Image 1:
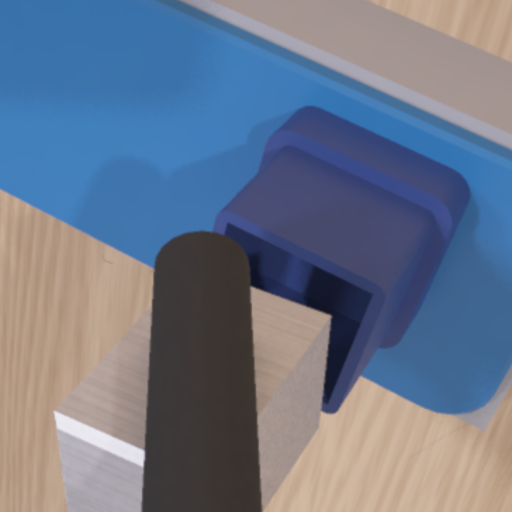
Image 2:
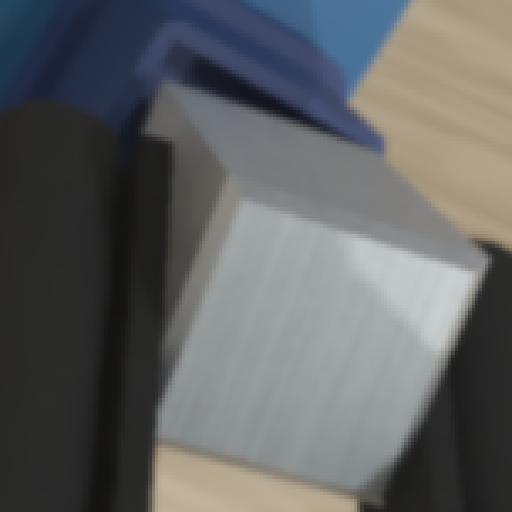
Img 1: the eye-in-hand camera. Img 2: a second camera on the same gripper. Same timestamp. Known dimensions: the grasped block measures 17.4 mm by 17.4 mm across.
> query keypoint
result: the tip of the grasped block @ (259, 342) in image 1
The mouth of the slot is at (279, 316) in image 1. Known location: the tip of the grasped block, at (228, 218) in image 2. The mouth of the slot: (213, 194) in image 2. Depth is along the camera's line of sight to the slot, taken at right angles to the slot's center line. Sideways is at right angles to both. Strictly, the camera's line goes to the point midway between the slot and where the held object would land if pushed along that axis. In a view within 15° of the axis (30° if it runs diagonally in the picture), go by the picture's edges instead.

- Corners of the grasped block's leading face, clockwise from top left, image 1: (201, 269), (325, 314), (315, 413), (201, 367)
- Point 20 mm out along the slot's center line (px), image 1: (200, 418)
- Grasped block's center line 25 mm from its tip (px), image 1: (144, 490)
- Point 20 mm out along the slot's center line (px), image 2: (277, 289)
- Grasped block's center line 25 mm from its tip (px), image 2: (302, 336)
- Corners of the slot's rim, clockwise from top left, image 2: (175, 39), (369, 147), (248, 338), (51, 242)
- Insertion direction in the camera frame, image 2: [-0.25, -0.30, 0.92]
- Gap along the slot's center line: 0.0056 m
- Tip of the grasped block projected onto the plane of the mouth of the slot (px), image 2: (212, 195)
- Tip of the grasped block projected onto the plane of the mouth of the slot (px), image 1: (279, 316)
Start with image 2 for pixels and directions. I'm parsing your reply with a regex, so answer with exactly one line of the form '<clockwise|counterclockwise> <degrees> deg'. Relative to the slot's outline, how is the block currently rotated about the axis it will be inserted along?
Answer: counterclockwise 11 deg
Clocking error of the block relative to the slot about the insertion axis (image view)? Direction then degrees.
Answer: CCW 11 deg
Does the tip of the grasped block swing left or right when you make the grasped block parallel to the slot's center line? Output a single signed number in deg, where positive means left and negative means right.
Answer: 3
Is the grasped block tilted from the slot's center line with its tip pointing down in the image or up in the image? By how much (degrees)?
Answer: Down, 3 deg
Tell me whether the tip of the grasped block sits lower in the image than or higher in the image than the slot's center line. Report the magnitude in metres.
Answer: Lower, 0.0001 m
